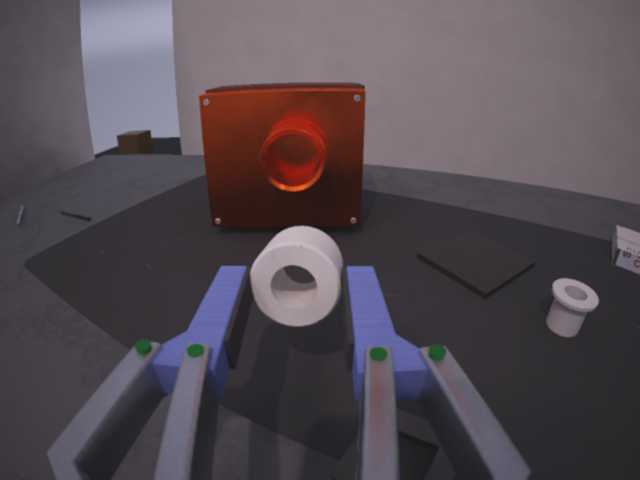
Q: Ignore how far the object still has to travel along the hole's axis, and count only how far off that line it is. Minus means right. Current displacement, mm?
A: -13.3 mm
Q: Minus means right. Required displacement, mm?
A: 13.3 mm
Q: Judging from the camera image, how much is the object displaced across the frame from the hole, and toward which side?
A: 13.3 mm toward the right
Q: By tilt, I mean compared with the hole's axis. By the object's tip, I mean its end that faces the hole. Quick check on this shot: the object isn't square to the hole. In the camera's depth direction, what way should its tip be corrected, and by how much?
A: Toward the camera, 11°
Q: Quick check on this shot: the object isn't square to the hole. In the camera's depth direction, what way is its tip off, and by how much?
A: Away from the camera, 11°
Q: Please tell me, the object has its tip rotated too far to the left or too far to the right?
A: Too far to the right.
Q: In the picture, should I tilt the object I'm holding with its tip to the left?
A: Yes
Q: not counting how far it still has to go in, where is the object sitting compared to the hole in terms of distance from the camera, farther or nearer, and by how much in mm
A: farther, 17.1 mm
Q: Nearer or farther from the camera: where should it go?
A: nearer
